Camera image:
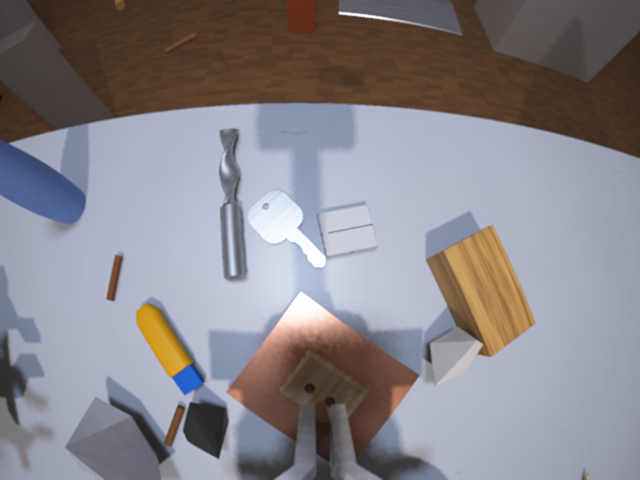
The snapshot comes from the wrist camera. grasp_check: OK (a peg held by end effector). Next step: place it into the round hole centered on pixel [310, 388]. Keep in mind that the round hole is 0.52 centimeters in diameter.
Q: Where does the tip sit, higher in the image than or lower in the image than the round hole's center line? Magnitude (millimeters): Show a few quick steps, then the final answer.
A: Tip at (320, 407), round hole at (310, 388)
Gap along the axis ≈ 27.3 mm
Pushed straight in, it lands at (318, 390)
Its miss has a component of 2.3 px toward the bottom of the picture
Scale that way ≈ 1.95 px/mm
Offset = 2.3 / 1.95 = 1.2 mm
So: 1.2 mm lower
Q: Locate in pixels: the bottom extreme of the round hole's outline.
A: (310, 393)
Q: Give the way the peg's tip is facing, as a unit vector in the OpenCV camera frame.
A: [-0.03, 0.26, 0.96]
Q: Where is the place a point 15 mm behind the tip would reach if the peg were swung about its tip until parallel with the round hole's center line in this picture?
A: (321, 419)
